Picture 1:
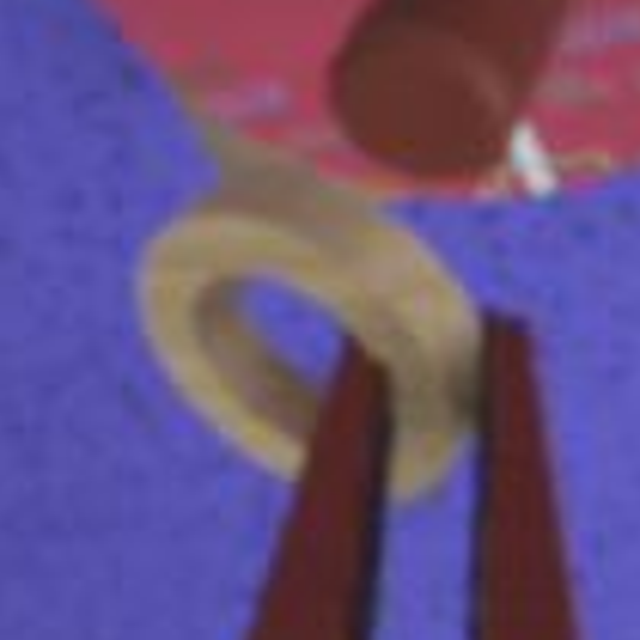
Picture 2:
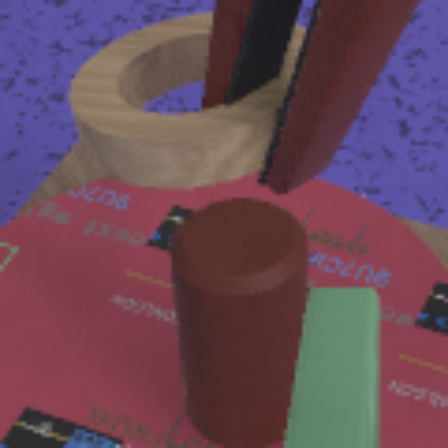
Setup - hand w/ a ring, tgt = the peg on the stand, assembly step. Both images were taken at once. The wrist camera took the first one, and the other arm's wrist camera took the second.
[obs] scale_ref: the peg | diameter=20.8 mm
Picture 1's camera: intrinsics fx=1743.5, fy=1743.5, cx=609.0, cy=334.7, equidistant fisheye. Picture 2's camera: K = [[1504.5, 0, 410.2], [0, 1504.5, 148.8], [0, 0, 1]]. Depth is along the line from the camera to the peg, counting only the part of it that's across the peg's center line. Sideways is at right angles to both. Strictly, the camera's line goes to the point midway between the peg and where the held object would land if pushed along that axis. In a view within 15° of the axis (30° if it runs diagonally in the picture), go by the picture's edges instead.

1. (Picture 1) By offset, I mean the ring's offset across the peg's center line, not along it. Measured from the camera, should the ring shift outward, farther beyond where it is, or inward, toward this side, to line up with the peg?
Inward
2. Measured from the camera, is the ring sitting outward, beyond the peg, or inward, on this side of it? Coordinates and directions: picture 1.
Outward
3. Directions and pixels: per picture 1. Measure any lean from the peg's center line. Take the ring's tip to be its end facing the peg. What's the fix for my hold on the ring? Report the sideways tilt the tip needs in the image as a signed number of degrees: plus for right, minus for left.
-11°
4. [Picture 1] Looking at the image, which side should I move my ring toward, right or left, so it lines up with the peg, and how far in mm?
Left, 1.6 mm
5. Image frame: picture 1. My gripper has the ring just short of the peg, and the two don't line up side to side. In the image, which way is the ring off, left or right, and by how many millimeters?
Right, 1.6 mm
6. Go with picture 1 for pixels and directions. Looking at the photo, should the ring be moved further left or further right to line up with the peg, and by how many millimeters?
Further left, 1.6 mm
